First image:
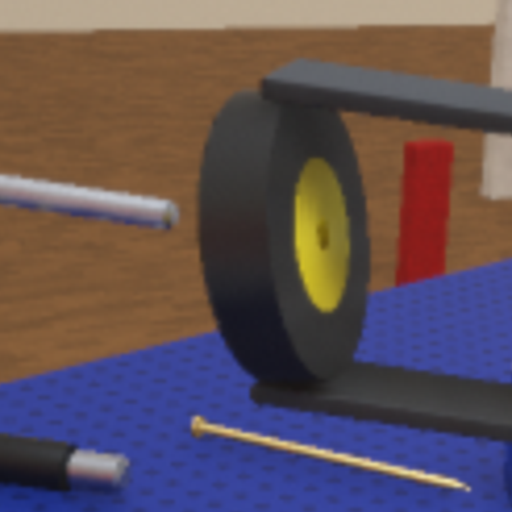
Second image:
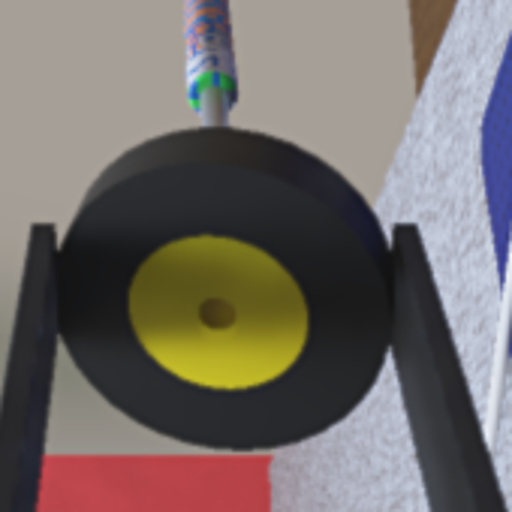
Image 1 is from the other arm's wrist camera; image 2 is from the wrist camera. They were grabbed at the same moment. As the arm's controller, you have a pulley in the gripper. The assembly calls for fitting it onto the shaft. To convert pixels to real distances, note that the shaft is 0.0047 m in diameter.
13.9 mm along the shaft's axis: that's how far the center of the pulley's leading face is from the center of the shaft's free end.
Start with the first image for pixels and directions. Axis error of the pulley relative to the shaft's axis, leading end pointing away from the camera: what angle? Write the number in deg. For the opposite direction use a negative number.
4

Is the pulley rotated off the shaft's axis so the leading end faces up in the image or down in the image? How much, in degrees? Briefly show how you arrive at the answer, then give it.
Leading end at [257, 237]
10 mm back along its center line: [318, 234]
If it were straight, that would be at [319, 246]
The difference has a component of 12.0 px up in the image
At about 6.4 px/mm, that's 12.0 / 6.4 = 1.9 mm
Its back end leans asin(1.9 / 10) = 11° that way, so its leading end points down in the image
Answer: Down, 11°

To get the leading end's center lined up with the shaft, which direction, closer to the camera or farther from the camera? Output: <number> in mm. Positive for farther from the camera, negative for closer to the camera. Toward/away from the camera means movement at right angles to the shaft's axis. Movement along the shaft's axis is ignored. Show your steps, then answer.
The first image: leading end at [257, 237], shaft at [174, 216]
The second image: leading end at [230, 269], shaft at [221, 206]
Let g be the gap along the axis, d the offset away from the first image's camera, and s the offset downward in the first image
s ≈ 1.3 mm
In the first image it looks 12.5 mm out along the axis: 0.94 g + 0.35 d = 12.5
In the second image it looks 8.7 mm out along the axis: 0.51 g - 0.8 d + 0.33 s = 8.7
Solving: g = 13.9 mm, d = -1.5 mm
Answer: 1.5

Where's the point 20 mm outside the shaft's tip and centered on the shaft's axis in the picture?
[298, 235]

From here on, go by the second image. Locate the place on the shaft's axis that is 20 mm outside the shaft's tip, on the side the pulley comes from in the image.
[227, 282]

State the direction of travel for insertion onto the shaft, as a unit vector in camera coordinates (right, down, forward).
[0.00, -0.41, 0.91]

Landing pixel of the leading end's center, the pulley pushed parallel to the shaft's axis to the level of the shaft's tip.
[226, 217]

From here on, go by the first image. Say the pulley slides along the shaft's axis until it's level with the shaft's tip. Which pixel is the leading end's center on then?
[170, 223]
